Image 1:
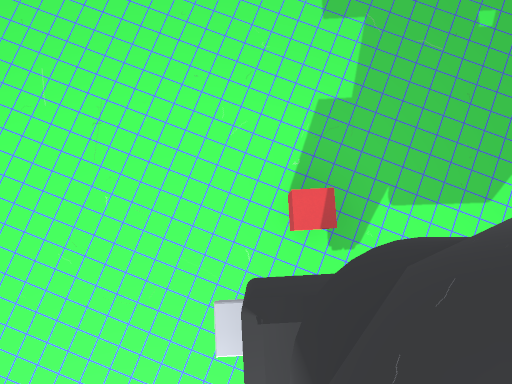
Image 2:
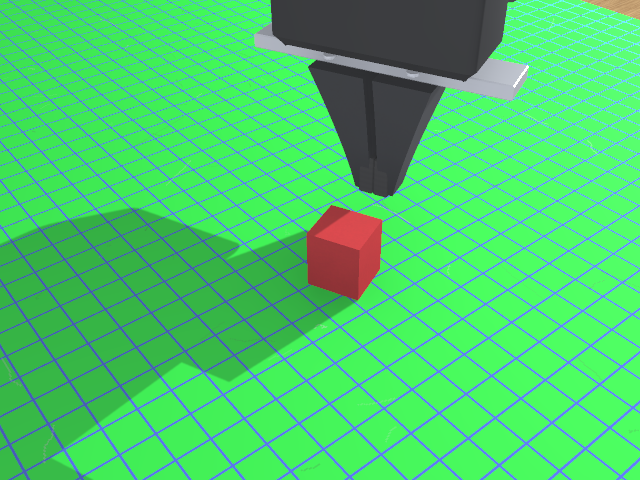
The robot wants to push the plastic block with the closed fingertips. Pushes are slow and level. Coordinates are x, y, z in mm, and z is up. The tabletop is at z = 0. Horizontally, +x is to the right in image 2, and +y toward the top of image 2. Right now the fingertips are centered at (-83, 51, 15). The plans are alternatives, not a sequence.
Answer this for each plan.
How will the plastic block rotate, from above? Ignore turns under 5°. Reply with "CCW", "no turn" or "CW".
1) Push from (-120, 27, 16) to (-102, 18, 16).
CW
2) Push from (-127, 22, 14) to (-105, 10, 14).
no turn
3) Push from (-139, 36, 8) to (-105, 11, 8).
no turn
